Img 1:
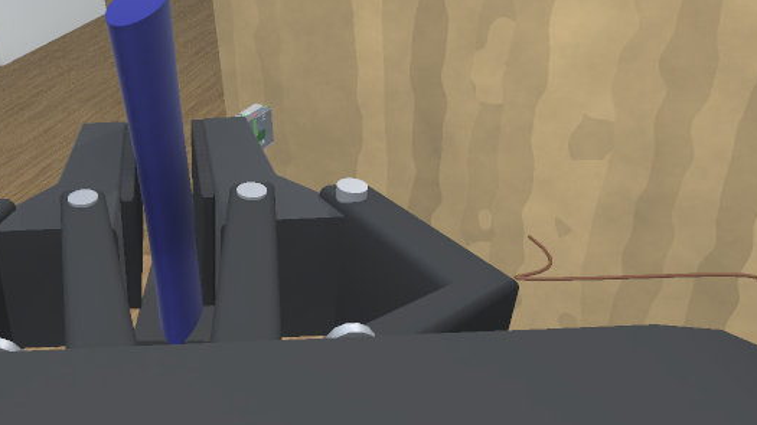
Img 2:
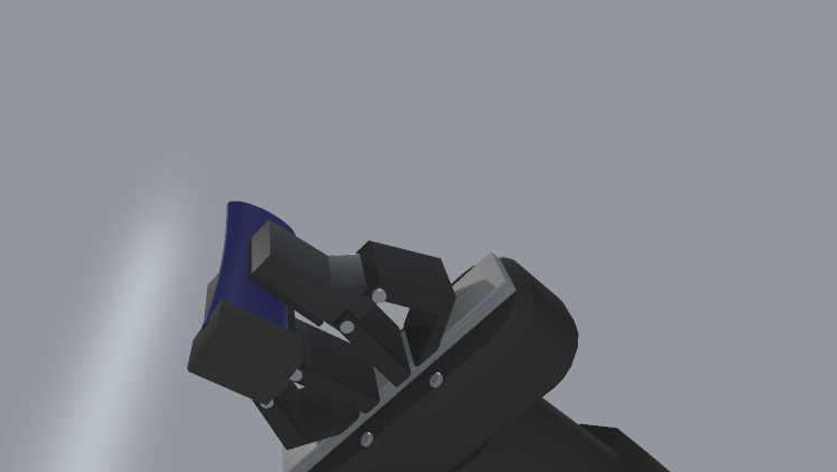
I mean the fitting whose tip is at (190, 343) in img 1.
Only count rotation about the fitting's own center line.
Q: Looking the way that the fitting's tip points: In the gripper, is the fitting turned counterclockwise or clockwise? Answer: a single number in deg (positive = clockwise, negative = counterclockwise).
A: 9
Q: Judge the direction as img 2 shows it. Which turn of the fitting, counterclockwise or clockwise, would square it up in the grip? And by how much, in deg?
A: Clockwise, 9°
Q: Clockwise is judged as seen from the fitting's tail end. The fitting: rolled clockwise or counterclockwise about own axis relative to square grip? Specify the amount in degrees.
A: Clockwise, 9°
